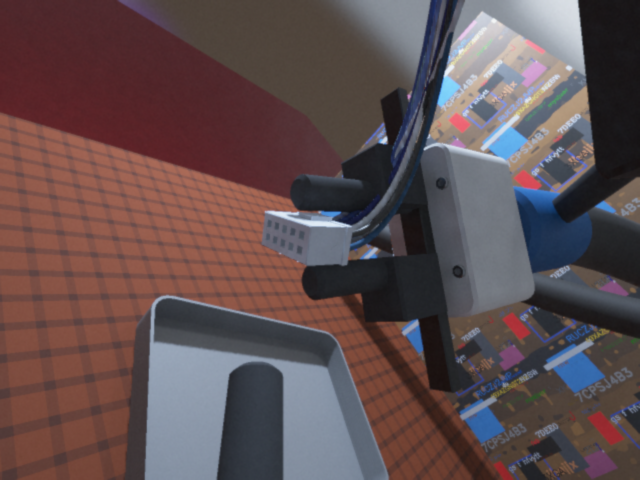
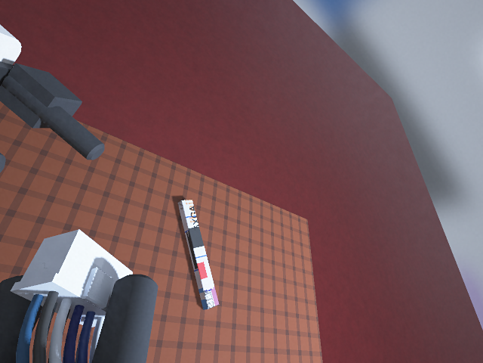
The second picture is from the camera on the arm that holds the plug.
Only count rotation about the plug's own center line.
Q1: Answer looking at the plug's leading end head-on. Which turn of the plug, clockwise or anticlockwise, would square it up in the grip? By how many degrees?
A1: Anticlockwise, 24°
